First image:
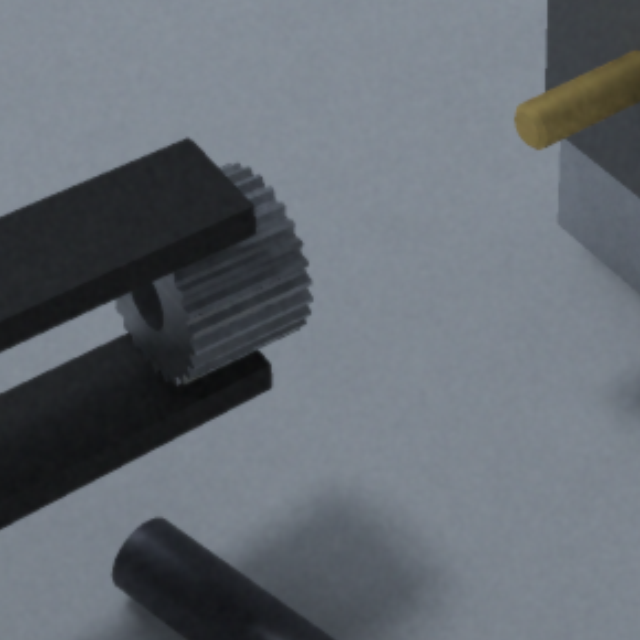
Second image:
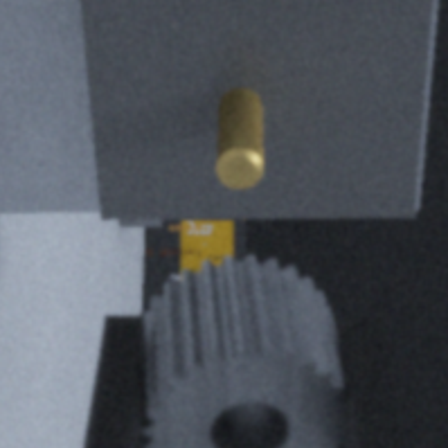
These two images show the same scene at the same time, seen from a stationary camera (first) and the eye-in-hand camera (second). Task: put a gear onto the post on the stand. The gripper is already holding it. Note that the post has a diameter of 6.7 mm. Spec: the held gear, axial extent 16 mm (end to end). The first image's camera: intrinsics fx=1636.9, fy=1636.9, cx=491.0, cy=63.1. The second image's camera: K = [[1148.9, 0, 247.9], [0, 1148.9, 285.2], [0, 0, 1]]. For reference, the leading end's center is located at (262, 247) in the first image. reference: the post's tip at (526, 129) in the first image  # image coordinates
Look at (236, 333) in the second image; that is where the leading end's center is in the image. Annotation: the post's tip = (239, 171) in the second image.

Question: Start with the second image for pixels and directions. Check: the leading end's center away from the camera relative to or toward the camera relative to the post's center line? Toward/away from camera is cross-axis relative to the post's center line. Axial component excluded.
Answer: toward
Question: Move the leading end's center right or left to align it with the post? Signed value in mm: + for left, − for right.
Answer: -0.2
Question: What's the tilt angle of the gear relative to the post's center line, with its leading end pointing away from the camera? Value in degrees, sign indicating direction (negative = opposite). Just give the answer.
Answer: -2
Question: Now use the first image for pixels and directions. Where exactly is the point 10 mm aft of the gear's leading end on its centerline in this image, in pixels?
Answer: (189, 278)
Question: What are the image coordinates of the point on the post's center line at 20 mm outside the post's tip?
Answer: (400, 189)
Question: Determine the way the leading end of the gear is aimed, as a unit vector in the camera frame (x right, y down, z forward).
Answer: [0.77, -0.30, 0.56]
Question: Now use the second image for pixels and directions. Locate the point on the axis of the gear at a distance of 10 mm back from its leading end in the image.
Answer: (244, 393)
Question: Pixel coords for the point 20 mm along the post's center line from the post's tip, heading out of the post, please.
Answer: (239, 249)
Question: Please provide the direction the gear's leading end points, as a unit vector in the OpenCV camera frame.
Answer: [-0.09, -0.60, 0.79]
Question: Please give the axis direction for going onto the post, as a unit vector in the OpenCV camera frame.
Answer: [0.00, -0.57, 0.82]
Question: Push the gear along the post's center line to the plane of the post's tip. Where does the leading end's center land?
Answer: (238, 163)
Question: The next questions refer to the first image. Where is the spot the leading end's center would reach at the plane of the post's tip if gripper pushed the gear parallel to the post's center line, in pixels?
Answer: (520, 125)
